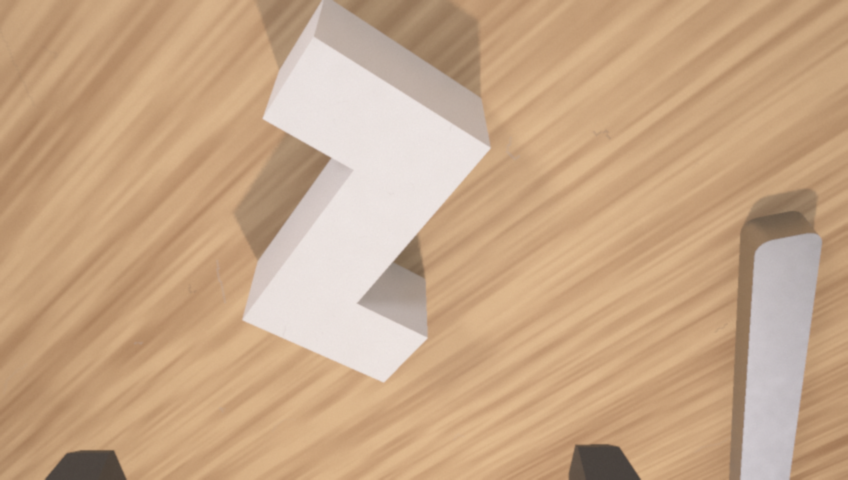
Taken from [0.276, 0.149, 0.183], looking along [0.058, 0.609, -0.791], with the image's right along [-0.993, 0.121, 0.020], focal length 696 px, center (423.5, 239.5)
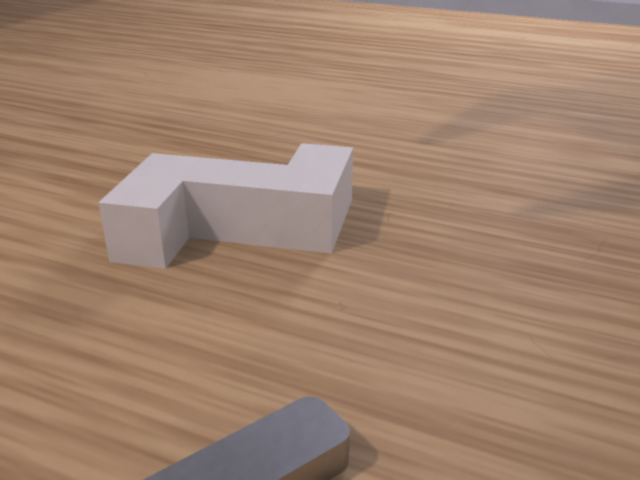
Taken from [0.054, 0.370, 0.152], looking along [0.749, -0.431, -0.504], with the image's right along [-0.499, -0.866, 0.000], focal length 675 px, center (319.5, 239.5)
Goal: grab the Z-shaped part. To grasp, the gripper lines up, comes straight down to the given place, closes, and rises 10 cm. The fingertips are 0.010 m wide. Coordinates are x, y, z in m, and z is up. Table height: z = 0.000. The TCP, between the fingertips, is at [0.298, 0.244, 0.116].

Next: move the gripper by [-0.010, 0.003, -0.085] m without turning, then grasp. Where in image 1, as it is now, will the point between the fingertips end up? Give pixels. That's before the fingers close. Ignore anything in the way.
[411, 181]

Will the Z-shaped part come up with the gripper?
No
